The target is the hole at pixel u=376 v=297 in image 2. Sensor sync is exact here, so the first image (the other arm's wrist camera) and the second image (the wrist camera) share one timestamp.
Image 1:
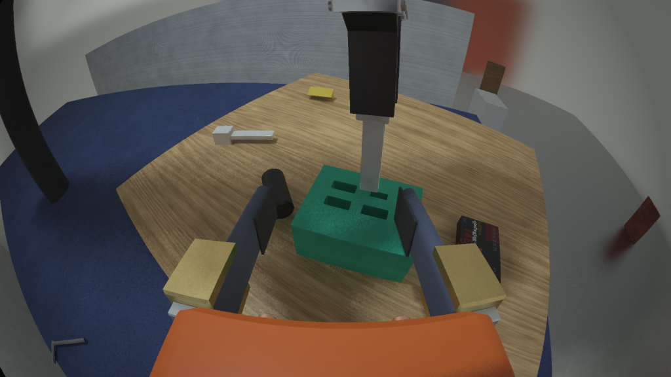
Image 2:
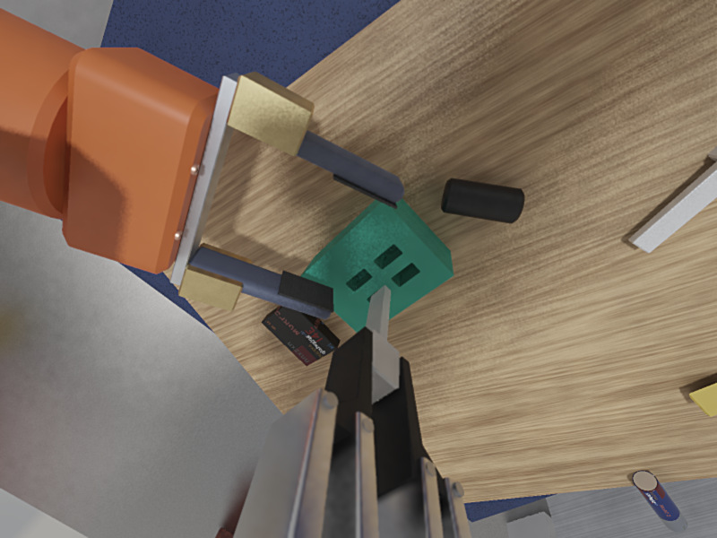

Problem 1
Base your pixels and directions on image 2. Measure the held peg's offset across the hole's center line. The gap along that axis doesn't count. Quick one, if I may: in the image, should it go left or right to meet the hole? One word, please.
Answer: left

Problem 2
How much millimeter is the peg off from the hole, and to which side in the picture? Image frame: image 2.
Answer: 2.5 mm to the right

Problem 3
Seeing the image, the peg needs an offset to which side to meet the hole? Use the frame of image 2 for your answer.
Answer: The left

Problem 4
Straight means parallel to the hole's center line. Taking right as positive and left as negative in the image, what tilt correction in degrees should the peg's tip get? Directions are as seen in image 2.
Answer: 3°

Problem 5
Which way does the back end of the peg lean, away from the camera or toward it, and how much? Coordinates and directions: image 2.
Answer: Toward the camera, 3 degrees.

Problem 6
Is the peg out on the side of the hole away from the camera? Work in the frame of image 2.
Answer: No

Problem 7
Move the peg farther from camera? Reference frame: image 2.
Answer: Yes

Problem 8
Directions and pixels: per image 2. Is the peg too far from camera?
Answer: No
